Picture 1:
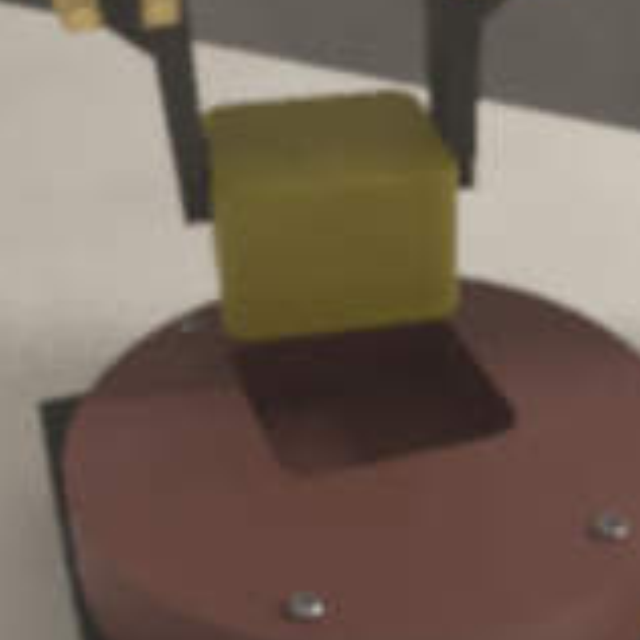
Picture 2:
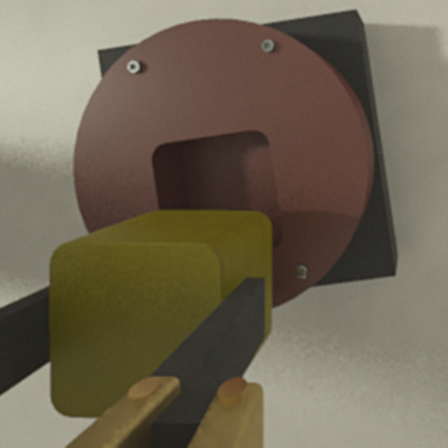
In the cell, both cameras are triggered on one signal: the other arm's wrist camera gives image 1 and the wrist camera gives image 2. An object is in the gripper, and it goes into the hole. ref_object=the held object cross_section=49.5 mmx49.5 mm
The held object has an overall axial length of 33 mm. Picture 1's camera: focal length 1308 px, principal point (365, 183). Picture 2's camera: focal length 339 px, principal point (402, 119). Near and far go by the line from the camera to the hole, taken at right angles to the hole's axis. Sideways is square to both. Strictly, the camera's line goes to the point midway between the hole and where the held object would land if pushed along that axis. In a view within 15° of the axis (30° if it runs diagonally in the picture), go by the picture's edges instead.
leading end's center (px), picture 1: (329, 274)
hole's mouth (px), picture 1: (368, 386)
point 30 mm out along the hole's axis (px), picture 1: (365, 260)
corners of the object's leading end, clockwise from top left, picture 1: (212, 236), (412, 215), (460, 316), (229, 343)
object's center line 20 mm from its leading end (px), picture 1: (325, 193)
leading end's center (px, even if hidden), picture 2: (207, 276)
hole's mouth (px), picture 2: (216, 196)
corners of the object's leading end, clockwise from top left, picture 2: (144, 211), (271, 212), (271, 341), (144, 339)
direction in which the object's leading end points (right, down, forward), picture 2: [0.03, 0.00, 1.00]
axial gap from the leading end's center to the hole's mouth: 12.8 mm
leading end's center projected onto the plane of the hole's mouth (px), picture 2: (226, 261)
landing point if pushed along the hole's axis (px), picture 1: (331, 323)
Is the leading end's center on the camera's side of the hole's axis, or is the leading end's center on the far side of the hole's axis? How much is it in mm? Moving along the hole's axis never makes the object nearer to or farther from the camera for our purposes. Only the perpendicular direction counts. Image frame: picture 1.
25.9 mm to the far side
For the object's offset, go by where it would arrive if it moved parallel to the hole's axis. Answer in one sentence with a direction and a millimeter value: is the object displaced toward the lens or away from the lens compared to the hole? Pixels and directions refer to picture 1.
It is displaced 25.9 mm away from the lens.
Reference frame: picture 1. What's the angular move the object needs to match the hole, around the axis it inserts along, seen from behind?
8 degrees counterclockwise
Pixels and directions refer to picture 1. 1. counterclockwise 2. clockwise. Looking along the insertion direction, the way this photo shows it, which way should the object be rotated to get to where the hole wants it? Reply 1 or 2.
1
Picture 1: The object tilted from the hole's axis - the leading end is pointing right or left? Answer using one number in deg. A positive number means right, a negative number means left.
0
